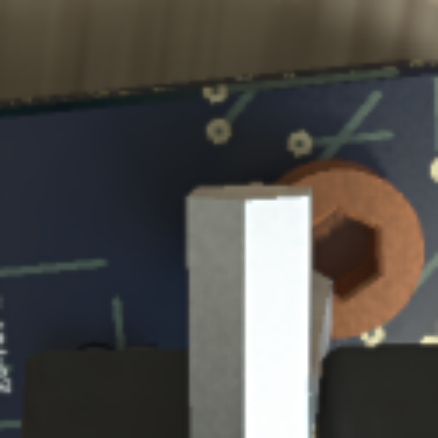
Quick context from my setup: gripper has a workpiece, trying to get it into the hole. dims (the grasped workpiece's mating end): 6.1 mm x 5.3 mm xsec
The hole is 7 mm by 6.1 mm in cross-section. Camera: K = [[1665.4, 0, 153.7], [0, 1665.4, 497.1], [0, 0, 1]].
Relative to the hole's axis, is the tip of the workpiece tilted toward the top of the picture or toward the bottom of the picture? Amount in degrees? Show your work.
Tip at [290, 303]
30 mm back along its center line: [251, 422]
If it were straight, that would be at [332, 417]
The difference has a component of 6.2 px toward the bottom of the picture
At about 20.96 px/mm, that's 6.2 / 20.96 = 0.3 mm
Its back end leans asin(0.3 / 30) = 1° that way, so its tip points toward the top of the picture
Answer: Up, 1°

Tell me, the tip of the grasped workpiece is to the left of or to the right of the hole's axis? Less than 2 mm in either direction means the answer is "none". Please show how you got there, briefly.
Tip at [290, 303], hole at [339, 255]
Gap along the axis ≈ 28.3 mm
Pushed straight in, it lands at [266, 241]
Its miss has a component of 73.2 px to the left
Scale that way ≈ 12.53 px/mm
Offset = 73.2 / 12.53 = 5.8 mm
Answer: Left

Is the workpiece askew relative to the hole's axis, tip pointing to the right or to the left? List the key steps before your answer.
Tip at [290, 303]
30 mm back along its center line: [251, 422]
If it were straight, that would be at [332, 417]
The difference has a component of 80.3 px to the left
At about 21.59 px/mm, that's 80.3 / 21.59 = 3.7 mm
Its back end leans asin(3.7 / 30) = 7° that way, so its tip points to the right
Answer: Right

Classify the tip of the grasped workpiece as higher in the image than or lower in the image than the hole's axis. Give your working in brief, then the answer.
Tip at [290, 303], hole at [339, 255]
Gap along the axis ≈ 28.3 mm
Pushed straight in, it lands at [266, 241]
Its miss has a component of 13.7 px toward the top of the picture
Scale that way ≈ 12.54 px/mm
Offset = 13.7 / 12.54 = 1.1 mm
Answer: Higher

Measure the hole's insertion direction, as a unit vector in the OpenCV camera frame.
[0.01, -0.29, 0.96]

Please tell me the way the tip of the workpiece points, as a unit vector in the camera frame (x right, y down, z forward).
[0.14, -0.29, 0.95]
